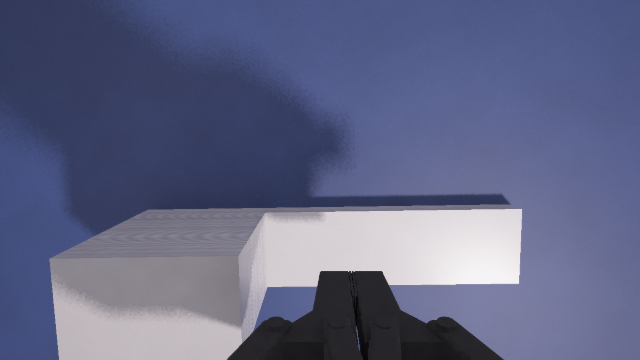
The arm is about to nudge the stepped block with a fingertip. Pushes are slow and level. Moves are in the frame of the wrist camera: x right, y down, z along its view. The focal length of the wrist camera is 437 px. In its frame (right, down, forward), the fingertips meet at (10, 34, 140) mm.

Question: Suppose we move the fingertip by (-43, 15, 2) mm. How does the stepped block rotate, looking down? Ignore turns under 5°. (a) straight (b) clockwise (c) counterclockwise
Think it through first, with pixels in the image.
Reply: The push goes from (350, 286) to (218, 330).
In the image, it goes mostly left.
The center of mass is at (240, 263). Projected to the push's height, it's at (226, 288).
The push's line passes below the center of mass.
Pushing left, below the center of mass, turns it clockwise.
Answer: b

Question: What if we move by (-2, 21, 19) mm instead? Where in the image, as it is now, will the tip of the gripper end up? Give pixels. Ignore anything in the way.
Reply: (340, 331)

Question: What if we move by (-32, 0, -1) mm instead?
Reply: (251, 287)

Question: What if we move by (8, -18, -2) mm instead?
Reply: (376, 229)

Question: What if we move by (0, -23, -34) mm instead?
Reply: (361, 227)

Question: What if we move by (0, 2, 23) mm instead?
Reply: (346, 275)

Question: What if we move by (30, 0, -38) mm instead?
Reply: (492, 326)

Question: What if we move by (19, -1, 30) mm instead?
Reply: (393, 265)
